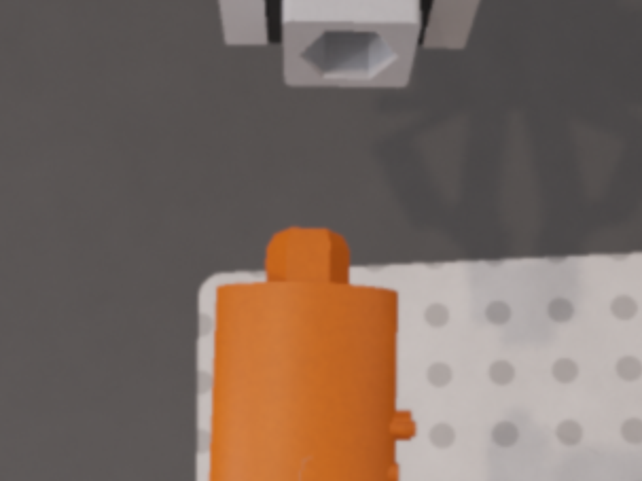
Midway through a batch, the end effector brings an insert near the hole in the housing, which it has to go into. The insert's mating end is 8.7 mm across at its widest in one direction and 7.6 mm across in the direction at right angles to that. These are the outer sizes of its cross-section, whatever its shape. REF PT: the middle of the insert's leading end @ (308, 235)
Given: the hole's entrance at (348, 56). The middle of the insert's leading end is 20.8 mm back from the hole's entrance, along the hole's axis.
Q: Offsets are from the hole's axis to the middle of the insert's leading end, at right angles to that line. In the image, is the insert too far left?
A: Yes
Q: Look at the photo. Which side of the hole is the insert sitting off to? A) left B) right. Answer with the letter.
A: A
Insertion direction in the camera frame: [0.02, -0.98, 0.22]
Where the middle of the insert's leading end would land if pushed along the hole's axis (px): (312, 58)
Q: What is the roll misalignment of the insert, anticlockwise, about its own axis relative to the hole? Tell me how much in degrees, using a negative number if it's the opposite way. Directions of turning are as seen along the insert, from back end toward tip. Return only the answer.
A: 0
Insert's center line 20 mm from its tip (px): (303, 426)
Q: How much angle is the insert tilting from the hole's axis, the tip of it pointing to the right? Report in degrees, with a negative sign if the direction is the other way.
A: 1
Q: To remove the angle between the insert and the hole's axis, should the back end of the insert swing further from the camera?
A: No
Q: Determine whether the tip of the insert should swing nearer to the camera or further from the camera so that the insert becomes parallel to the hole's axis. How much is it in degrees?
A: Further, 7°
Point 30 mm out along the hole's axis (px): (346, 320)
